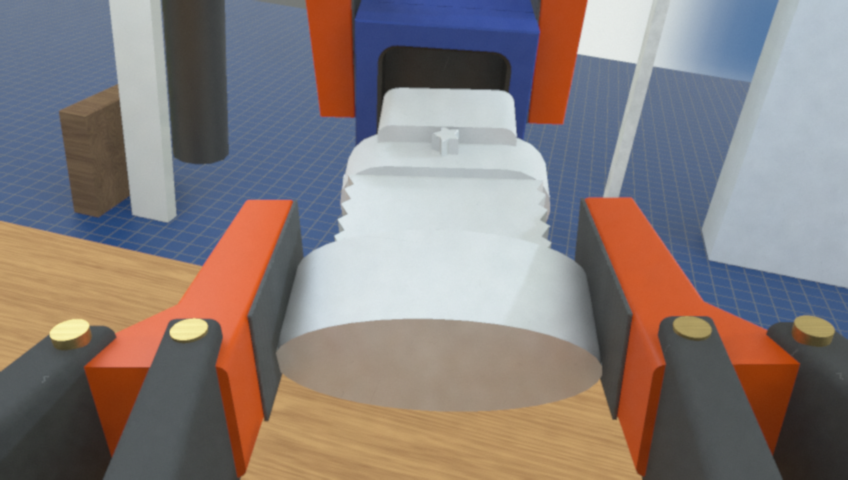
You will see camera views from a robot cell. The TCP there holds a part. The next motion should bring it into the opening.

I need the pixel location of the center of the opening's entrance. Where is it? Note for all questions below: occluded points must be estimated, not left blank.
(441, 111)
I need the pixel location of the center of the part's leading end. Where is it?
(447, 140)
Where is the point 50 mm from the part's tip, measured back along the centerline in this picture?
(440, 307)
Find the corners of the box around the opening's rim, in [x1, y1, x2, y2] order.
[379, 48, 509, 167]
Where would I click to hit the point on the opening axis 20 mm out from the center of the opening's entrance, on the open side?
(440, 151)
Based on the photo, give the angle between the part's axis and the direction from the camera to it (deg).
34.5 degrees
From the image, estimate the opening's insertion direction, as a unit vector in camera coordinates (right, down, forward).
[0.03, -0.58, 0.81]
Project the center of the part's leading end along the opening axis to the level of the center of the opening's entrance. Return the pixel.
(448, 116)
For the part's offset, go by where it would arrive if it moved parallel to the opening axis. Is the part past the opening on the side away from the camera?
Yes
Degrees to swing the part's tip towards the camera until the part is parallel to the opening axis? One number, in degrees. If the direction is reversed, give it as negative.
-6.8
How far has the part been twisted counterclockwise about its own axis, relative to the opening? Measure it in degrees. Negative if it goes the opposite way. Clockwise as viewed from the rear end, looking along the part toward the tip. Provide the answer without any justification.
3.1
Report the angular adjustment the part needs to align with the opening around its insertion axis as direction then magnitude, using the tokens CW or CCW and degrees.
CW 3.1
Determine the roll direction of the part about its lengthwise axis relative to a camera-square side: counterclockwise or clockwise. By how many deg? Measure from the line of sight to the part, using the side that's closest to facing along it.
Counterclockwise, 1.2 degrees
